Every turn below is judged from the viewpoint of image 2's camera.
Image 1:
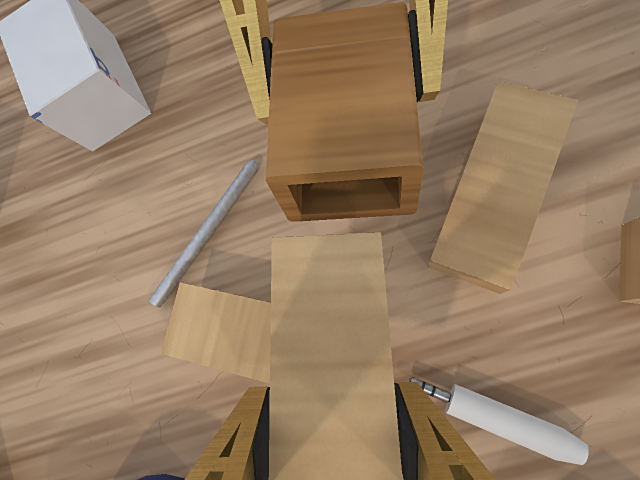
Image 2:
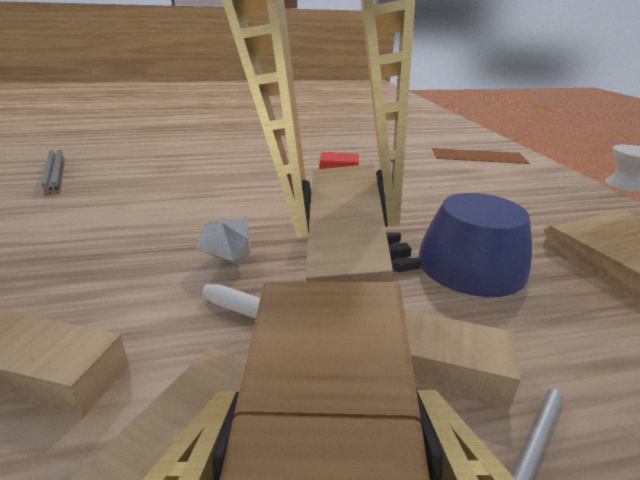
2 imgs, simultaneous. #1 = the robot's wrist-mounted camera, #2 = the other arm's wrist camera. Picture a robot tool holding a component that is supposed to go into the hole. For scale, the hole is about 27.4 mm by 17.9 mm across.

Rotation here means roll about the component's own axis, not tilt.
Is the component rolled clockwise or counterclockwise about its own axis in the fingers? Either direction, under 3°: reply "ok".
ok
